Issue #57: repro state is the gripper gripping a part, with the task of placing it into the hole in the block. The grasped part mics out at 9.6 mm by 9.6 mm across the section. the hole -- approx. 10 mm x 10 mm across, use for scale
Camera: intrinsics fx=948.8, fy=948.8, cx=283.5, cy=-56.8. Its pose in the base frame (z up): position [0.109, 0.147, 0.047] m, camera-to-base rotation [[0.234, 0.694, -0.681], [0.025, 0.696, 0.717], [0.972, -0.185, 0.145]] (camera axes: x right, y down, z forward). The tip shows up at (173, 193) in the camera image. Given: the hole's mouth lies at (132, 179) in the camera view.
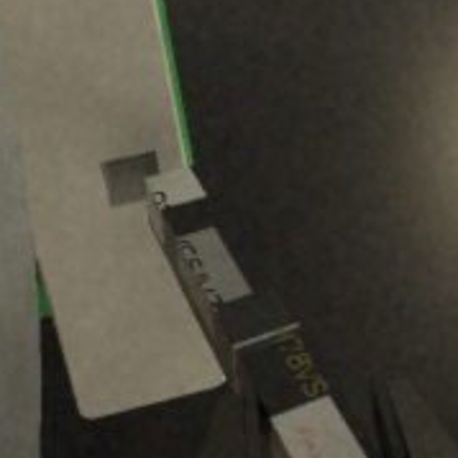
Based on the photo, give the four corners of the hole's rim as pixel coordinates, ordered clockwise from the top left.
(100, 162), (155, 150), (164, 195), (110, 207)
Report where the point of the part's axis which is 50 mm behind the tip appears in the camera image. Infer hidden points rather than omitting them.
(291, 405)
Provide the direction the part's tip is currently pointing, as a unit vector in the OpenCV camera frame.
[-0.41, -0.33, 0.85]
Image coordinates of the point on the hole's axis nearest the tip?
(135, 205)
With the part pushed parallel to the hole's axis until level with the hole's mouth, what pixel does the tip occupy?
(169, 168)
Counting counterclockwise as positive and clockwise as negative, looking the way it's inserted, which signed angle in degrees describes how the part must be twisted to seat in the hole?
5°
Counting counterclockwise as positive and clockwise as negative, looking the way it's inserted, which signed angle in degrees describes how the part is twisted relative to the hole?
-5°
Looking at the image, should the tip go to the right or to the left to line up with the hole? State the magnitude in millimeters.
Left, 7 mm
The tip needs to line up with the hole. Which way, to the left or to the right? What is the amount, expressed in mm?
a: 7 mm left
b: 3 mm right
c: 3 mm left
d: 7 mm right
a
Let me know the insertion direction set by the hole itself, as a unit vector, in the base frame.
[-0.92, 0.38, 0.00]
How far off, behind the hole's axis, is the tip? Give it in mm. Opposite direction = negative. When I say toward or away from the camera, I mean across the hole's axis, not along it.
-1
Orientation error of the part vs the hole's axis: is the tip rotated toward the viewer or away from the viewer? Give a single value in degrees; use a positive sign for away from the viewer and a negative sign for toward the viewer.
+1
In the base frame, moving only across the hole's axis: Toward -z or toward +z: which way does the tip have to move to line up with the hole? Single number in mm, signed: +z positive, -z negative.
-7
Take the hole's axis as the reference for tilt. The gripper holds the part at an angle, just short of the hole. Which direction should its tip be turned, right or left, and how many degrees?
Right, 12 degrees
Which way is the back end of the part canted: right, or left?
It's canted right.
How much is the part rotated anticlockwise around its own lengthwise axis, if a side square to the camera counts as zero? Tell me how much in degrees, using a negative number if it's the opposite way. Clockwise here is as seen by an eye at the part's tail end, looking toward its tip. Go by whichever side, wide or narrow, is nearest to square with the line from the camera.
-20
